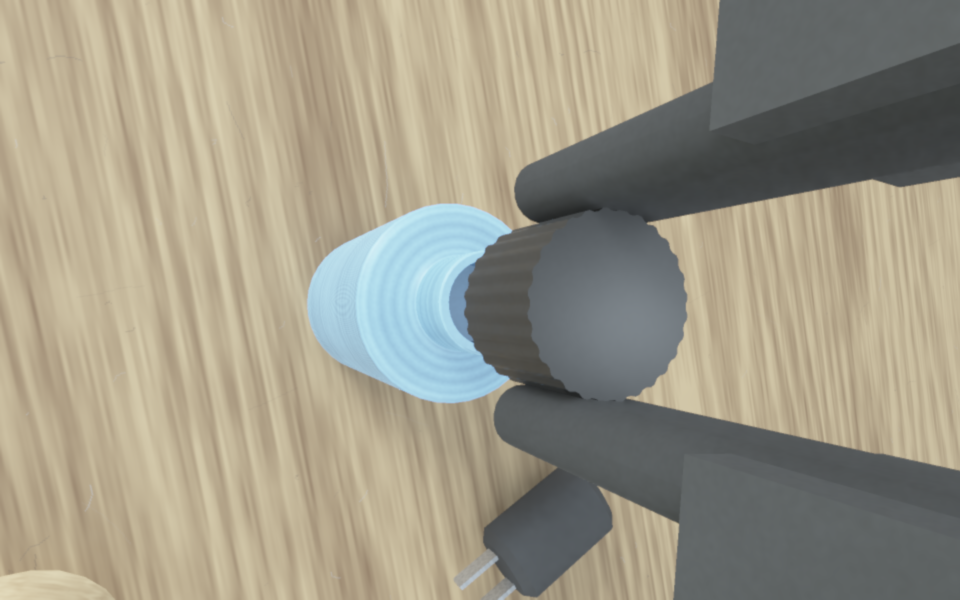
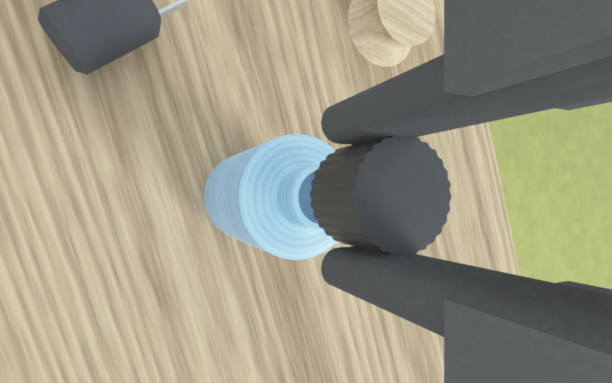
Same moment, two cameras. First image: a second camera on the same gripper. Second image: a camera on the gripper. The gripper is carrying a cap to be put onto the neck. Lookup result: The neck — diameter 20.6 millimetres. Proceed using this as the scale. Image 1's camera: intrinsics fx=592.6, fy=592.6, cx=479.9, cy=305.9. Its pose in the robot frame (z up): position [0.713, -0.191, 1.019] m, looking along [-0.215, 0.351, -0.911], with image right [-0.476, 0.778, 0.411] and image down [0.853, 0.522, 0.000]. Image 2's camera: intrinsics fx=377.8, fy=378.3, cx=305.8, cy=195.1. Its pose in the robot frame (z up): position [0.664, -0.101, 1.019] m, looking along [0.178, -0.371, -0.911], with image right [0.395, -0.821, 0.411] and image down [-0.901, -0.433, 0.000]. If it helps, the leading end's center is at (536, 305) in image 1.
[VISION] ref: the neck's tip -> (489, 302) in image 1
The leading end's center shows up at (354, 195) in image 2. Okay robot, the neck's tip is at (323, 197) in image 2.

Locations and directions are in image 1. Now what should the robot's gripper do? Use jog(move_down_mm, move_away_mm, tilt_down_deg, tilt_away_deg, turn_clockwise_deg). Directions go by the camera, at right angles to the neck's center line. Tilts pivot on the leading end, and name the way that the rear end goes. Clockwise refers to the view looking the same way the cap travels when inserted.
jog(-0.5, 0.0, 0, 0, 0)
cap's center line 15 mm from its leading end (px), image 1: (588, 305)
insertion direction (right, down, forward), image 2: [-0.41, 0.00, 0.91]
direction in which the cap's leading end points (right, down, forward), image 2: [-0.41, 0.00, 0.91]
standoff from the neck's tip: 1.85 cm
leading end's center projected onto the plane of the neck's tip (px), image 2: (323, 195)
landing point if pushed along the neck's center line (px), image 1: (489, 305)

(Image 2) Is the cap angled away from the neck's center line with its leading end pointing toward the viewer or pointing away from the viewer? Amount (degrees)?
0.0 deg

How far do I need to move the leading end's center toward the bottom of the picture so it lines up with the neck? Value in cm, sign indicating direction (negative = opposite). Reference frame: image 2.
0.05
